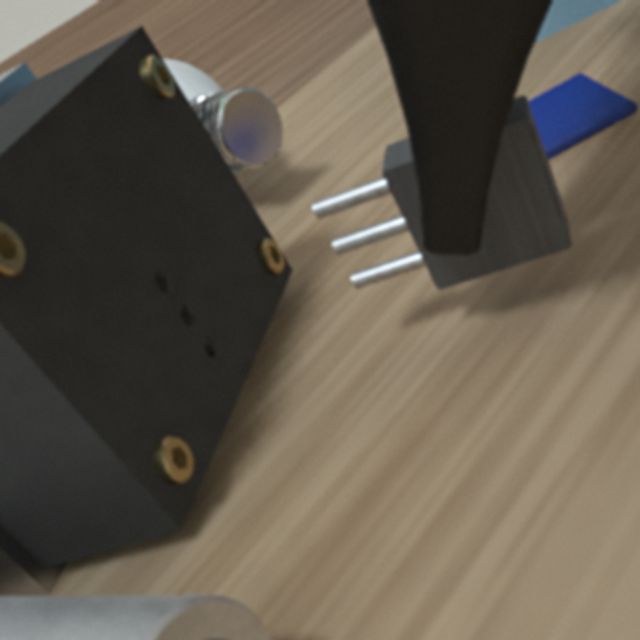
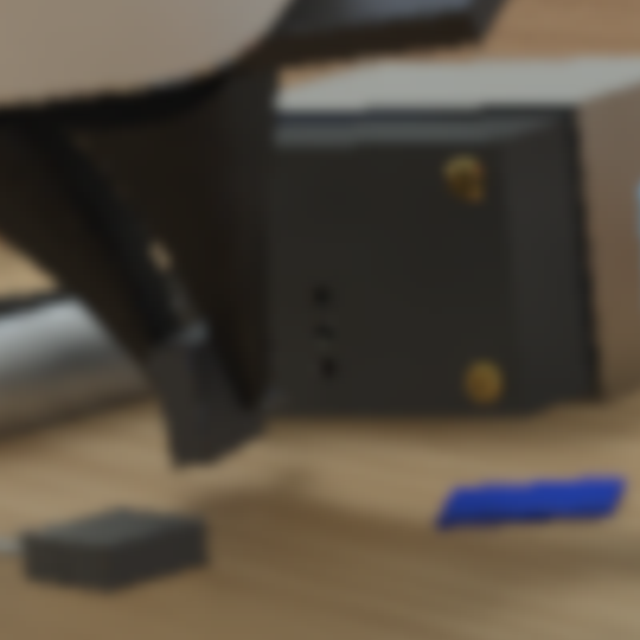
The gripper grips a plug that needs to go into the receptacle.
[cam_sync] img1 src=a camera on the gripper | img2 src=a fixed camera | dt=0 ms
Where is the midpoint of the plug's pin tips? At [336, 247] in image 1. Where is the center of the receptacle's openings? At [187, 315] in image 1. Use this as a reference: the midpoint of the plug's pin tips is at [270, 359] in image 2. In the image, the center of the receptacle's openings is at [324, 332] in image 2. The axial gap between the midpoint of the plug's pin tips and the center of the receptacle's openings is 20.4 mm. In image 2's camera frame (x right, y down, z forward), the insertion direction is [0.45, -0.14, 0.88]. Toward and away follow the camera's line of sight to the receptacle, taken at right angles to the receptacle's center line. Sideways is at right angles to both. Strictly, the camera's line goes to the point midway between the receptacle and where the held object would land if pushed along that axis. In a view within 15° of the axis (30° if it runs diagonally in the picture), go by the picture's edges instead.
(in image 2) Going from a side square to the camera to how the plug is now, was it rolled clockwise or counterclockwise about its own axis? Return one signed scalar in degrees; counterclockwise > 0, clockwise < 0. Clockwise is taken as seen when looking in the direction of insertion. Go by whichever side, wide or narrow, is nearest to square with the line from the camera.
-20
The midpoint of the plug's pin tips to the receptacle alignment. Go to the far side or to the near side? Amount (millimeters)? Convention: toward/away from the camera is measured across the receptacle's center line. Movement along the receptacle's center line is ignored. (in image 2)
3.2 mm to the far side
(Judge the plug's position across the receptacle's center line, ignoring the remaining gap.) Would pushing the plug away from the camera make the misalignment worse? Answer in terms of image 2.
No
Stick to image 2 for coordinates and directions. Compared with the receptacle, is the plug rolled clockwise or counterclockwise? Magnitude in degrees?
4° counterclockwise
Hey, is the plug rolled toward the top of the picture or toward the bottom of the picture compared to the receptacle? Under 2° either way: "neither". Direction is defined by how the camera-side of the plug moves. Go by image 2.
Up
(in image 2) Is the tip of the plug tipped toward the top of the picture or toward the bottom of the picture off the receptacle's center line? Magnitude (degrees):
4° up
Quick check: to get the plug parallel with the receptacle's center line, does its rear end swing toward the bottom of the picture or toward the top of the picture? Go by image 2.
Up
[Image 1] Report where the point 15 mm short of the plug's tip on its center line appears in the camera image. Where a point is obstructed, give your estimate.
[454, 206]
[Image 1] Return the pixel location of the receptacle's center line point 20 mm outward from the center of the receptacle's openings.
[328, 263]
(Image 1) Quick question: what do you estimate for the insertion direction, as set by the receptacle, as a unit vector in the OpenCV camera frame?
[-0.91, 0.25, 0.33]
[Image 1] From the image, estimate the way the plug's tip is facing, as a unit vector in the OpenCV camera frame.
[-0.93, 0.25, 0.26]
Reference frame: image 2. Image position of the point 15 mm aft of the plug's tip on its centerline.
[219, 387]
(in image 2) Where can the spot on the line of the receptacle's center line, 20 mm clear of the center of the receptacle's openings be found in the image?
[251, 360]
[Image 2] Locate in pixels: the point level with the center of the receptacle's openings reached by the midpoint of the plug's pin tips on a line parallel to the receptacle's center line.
[344, 331]
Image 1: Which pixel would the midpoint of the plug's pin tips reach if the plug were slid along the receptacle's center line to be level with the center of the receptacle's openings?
[194, 300]
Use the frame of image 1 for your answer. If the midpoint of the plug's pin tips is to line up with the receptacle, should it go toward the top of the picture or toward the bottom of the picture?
Down
